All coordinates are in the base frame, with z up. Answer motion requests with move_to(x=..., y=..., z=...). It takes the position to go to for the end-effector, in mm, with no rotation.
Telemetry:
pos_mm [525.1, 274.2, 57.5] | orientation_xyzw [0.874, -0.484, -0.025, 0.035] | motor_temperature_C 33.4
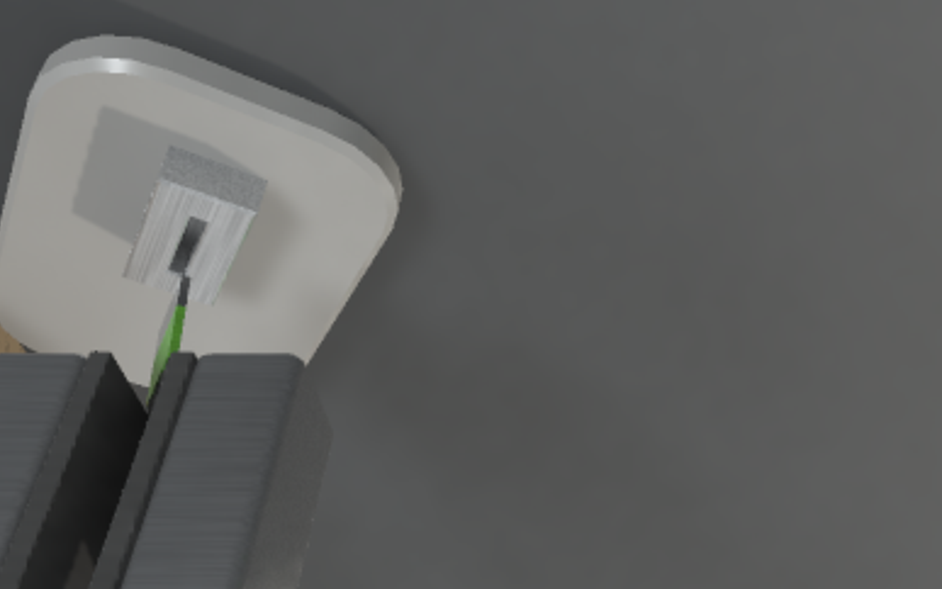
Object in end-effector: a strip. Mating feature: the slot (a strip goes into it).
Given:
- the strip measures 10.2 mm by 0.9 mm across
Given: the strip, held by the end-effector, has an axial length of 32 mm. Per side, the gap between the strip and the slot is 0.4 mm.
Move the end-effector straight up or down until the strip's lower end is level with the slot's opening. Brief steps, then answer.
Now at [525.1, 274.2, 57.5]
Move by [0.0, 0.0, -8.5]
x: 525.1 + 0.0 = 525.1
y: 274.2 + 0.0 = 274.2
z: 57.5 - 8.5 = 49.0
Answer: move_to(x=525.1, y=274.2, z=49.0)
